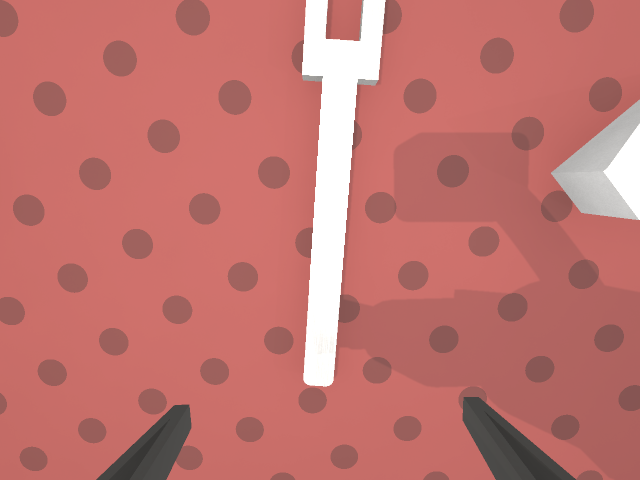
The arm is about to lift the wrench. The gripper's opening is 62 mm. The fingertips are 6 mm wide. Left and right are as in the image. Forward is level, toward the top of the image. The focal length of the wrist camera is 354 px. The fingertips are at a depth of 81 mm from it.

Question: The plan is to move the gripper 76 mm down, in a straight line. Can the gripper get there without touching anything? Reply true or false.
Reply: true

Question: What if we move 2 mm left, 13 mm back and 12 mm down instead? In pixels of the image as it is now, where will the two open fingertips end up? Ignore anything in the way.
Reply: [201, 430] and [434, 424]

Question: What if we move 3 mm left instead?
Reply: [178, 416] and [451, 408]
